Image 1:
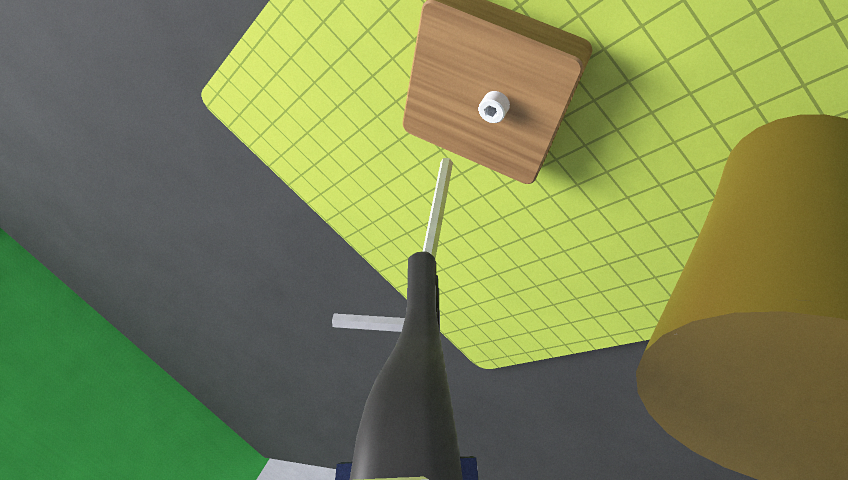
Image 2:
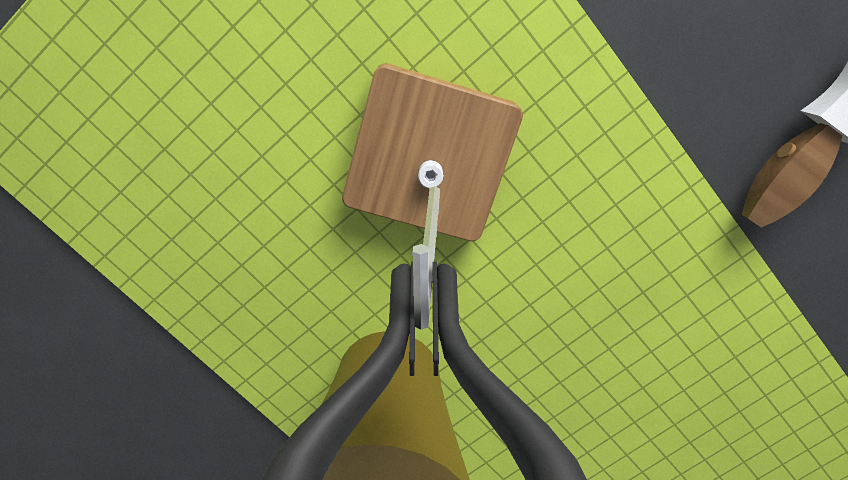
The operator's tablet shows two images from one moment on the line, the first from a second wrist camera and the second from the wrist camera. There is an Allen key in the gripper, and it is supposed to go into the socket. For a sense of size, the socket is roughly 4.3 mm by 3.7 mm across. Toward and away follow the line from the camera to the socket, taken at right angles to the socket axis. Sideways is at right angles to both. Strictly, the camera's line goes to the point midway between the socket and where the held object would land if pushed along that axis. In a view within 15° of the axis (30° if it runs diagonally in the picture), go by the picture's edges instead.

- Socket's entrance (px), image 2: [430, 176]
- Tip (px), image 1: [447, 161]
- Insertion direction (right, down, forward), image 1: [0.41, -0.68, 0.61]
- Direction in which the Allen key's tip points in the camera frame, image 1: [0.15, -0.76, 0.63]
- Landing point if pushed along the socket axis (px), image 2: [433, 167]
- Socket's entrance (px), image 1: [491, 112]
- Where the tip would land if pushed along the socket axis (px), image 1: [481, 108]
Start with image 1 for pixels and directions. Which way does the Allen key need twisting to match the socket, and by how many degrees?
Clockwise, 16°
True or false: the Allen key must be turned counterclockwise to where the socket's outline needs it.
False
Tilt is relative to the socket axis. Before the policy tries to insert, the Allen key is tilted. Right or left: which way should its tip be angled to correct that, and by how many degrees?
Right, 15 degrees
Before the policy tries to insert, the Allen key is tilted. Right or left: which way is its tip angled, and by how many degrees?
Left, 15 degrees
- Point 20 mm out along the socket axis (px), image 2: [431, 192]
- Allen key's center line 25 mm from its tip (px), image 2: [429, 238]
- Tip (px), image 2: [434, 190]
